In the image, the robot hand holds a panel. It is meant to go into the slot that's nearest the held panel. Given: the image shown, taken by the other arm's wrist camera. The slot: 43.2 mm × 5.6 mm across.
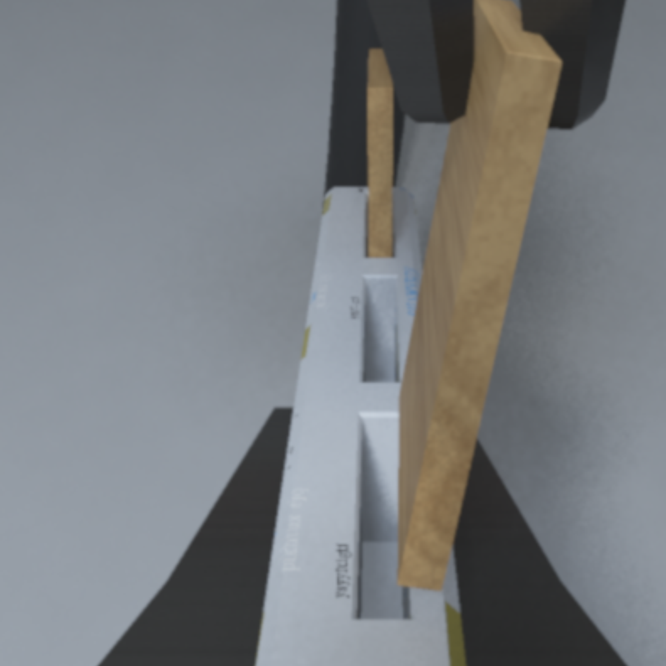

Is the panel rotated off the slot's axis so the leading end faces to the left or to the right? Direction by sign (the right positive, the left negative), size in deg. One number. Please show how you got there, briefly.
Leading end at [416, 480]
50 mm back along its center line: [503, 58]
If it were straight, that would be at [425, 53]
The difference has a component of 78.6 px to the right
At about 10.01 px/mm, that's 78.6 / 10.01 = 7.9 mm
Its tail end leans asin(7.9 / 50) = 9° that way, so its leading end points to the left
So: -9
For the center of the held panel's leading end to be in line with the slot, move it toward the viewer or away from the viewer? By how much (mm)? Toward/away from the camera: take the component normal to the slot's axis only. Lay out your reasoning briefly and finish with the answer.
Leading end at [416, 480], slot at [382, 499]
Gap along the axis ≈ 2.5 mm
Pushed straight in, it lands at [416, 498]
Its miss has a component of 1.8 px away from the viewer
Scale that way ≈ 4.56 px/mm
Offset = 1.8 / 4.56 = 0.4 mm
So: 0.4 mm toward
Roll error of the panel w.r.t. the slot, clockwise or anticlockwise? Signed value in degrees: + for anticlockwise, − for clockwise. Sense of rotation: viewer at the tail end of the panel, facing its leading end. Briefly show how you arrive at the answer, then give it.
Across its leading end, its midline runs from [397, 477] to [435, 483]
Matched to the slot, that would run from [397, 478] to [435, 483]
So it's rolled about 1° clockwise
So: -1
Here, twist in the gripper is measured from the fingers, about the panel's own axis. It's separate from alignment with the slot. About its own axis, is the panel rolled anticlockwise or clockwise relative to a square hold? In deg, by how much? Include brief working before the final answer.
Across its leading end, its midline runs from [397, 477] to [435, 483]
Square in the fingers, that would run from [400, 472] to [432, 488]
So it's rolled about 32° anticlockwise
So: 32° anticlockwise
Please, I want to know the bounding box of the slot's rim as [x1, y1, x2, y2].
[356, 414, 411, 616]
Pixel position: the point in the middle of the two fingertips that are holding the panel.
[501, 119]
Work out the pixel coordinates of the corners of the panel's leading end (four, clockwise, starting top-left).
[398, 397], [431, 402], [441, 592], [397, 586]
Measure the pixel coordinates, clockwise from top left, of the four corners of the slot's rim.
[361, 414], [401, 414], [411, 616], [356, 616]
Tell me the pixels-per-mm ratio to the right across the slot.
8.3
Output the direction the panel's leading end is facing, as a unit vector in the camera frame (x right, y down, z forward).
[-0.16, 0.90, 0.41]
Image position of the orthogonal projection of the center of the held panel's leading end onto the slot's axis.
[382, 481]
